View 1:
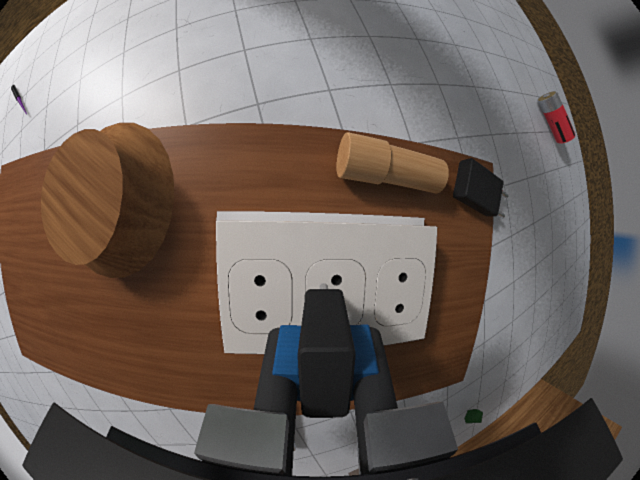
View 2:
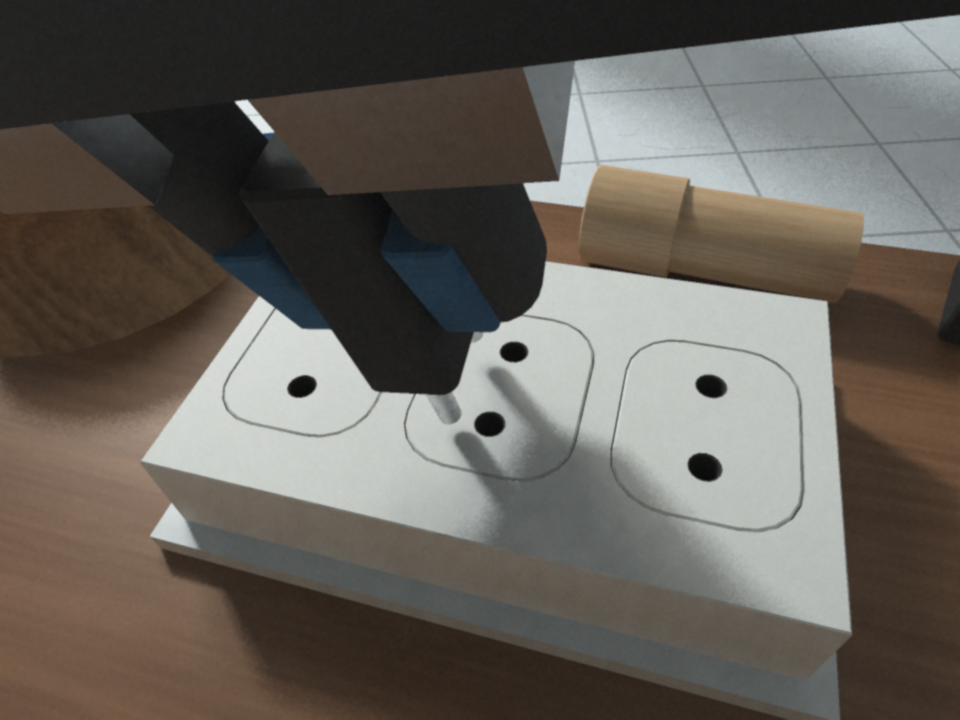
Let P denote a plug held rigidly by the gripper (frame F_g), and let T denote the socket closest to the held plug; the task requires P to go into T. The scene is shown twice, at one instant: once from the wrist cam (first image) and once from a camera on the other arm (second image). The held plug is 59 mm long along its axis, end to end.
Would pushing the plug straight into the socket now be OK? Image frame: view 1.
Not yet. Tilt the plug's tail end 10° to the right and 7° toward the top of the picture, pivoting on its tip. Turn it 2° clockwise, as seen from its tail end. Move the plug 7 mm to the right and 2 mm toward the top of the picture. Then push it straight in.
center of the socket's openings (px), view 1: (335, 297)
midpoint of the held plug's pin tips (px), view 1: (323, 303)
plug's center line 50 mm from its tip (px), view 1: (325, 369)
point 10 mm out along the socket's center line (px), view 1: (340, 303)
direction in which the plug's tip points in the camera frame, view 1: [0.00, -0.21, 0.98]
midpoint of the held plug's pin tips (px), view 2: (463, 374)
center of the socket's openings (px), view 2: (502, 386)
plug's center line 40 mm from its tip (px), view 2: (389, 221)
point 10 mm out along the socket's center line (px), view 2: (500, 352)
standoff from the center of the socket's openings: 4 mm
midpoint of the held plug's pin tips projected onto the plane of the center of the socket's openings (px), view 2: (464, 386)
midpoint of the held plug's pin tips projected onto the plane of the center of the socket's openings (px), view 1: (322, 301)

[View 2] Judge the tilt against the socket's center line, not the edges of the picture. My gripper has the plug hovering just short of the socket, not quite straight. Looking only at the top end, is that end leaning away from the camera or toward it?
Toward the camera.

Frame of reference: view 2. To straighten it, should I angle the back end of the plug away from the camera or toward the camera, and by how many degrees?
Away from the camera, 4 degrees
